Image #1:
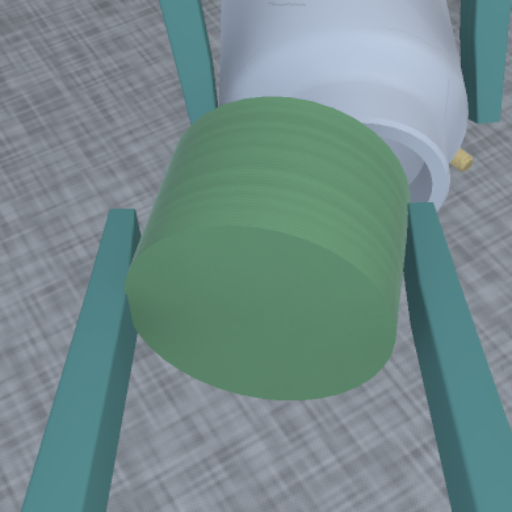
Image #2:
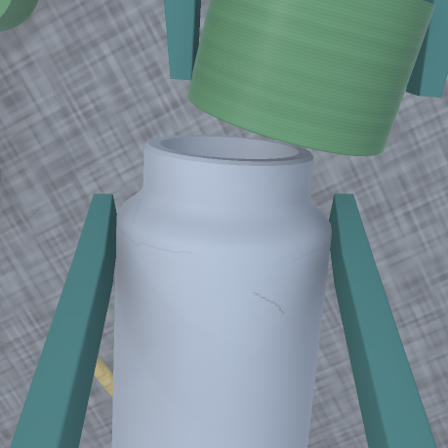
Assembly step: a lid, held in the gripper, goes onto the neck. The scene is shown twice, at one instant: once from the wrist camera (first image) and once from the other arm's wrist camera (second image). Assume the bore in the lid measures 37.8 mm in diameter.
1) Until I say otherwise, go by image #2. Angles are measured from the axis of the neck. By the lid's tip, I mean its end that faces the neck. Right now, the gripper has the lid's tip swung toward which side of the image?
Left
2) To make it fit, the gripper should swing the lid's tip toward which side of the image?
Right
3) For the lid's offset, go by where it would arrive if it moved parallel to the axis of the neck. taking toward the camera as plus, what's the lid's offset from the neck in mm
+8.6 mm
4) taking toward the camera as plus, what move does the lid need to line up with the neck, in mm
-8.6 mm
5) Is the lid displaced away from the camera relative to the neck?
No
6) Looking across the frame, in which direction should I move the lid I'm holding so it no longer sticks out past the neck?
To the left.
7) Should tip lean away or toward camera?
toward
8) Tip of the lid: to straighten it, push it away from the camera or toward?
Toward
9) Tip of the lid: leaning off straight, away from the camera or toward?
Away
